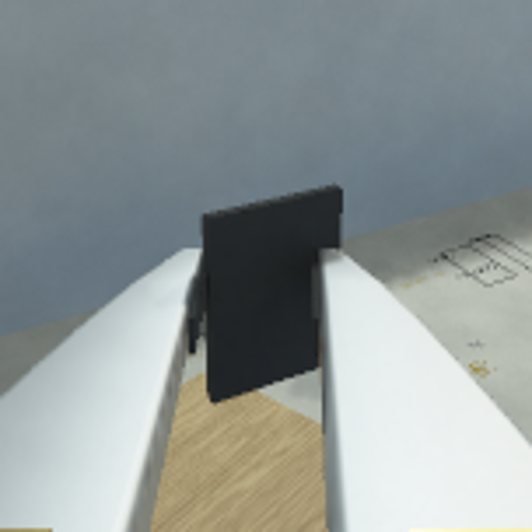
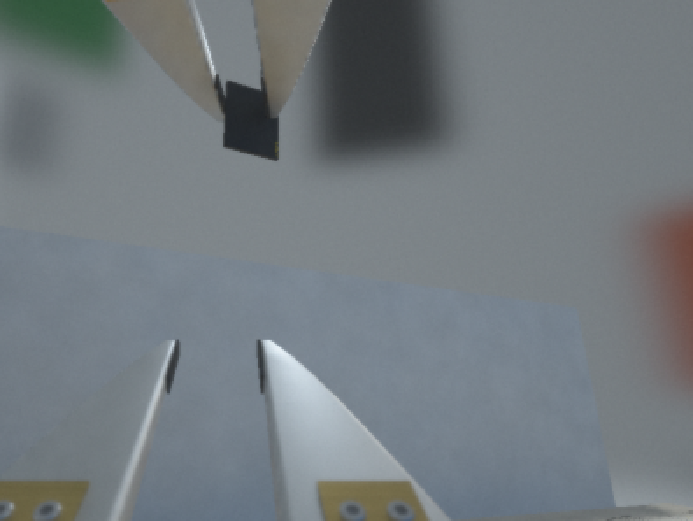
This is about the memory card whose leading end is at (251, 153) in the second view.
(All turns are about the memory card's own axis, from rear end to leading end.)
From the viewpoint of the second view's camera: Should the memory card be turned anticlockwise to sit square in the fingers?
yes
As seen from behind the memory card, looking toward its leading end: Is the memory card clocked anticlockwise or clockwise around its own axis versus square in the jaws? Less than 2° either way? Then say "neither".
anticlockwise
